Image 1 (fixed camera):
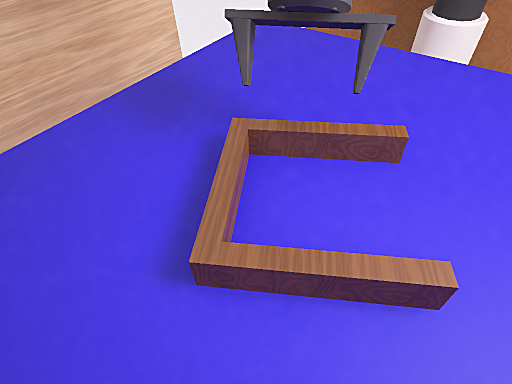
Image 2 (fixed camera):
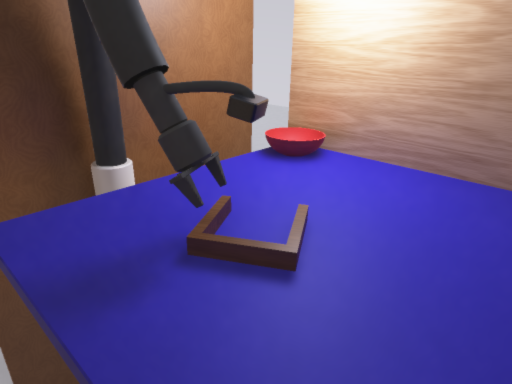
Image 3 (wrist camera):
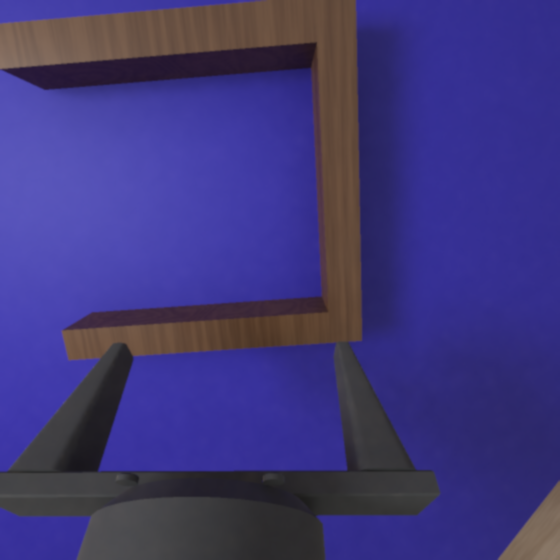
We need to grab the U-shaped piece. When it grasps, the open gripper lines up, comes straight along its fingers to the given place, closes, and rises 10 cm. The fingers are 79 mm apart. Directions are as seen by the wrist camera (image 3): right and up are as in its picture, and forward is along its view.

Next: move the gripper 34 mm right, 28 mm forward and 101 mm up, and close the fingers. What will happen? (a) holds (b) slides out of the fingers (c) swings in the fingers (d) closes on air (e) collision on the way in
a

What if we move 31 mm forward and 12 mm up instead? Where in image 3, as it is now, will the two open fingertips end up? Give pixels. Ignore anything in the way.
(159, 311) and (325, 310)

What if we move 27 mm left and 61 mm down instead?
(61, 509) and (265, 508)

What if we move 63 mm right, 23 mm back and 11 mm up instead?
(297, 330) and (545, 329)

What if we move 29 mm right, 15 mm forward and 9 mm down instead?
(212, 363) and (396, 362)

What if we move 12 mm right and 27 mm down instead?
(161, 419) and (366, 418)
